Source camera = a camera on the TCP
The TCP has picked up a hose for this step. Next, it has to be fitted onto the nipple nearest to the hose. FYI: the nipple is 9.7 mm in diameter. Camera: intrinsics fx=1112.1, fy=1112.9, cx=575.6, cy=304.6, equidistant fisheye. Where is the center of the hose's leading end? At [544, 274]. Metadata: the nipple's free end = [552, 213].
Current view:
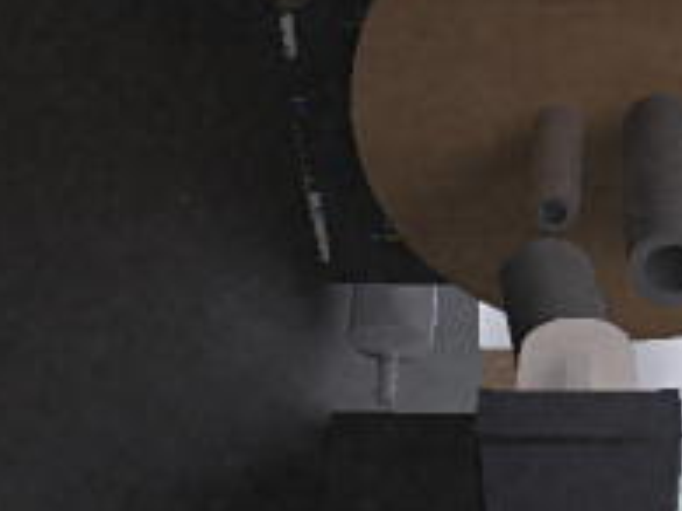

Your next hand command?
Tilt the hose's back end 11 degrees left, pivoting on its leading end. Move the hose 0.8 mm right and 3.6 mm towards the camera. Then push it straight on.

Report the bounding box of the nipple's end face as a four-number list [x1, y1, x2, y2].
[531, 195, 574, 230]

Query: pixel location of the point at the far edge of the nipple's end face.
[551, 230]

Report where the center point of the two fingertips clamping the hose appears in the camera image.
[577, 386]

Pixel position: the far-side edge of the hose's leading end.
[542, 309]

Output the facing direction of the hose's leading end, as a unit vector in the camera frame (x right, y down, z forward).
[-0.18, -0.65, 0.74]

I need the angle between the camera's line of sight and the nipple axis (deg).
36 degrees

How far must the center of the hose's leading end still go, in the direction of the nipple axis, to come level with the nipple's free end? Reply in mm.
12.4 mm

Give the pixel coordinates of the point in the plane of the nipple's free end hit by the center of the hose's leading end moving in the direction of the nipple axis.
[547, 229]
